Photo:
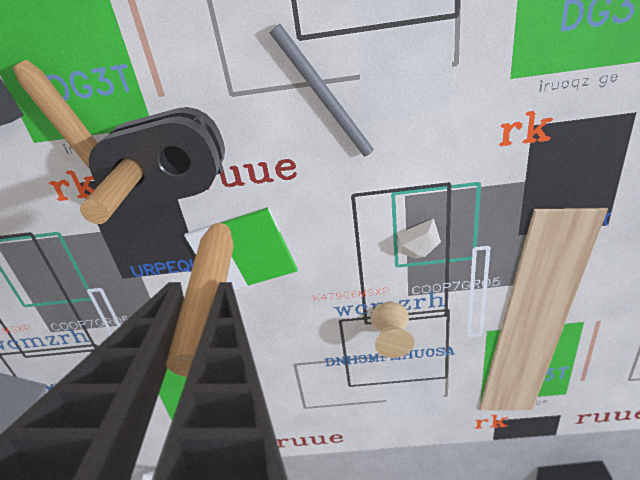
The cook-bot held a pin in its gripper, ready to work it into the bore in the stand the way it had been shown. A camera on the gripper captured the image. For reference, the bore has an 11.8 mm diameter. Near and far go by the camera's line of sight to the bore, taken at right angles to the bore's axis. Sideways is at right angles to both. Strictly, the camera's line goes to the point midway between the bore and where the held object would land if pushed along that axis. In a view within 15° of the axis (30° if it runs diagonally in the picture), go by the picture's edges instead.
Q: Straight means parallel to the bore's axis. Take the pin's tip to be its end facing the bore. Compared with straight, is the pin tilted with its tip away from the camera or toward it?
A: It's tilted with its tip toward the camera.
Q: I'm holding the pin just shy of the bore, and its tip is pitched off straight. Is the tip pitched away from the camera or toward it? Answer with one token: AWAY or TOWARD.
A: TOWARD
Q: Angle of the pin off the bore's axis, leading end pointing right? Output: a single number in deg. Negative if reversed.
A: -5.9
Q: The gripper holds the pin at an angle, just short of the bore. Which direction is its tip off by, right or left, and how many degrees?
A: Left, 5.9 degrees
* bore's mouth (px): [174, 161]
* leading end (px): [219, 230]
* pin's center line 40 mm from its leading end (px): [192, 348]
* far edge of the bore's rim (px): [168, 173]
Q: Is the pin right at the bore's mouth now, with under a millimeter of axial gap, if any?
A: no
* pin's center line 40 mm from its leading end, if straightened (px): [185, 326]
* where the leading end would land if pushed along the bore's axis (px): [244, 161]
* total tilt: 10.7°
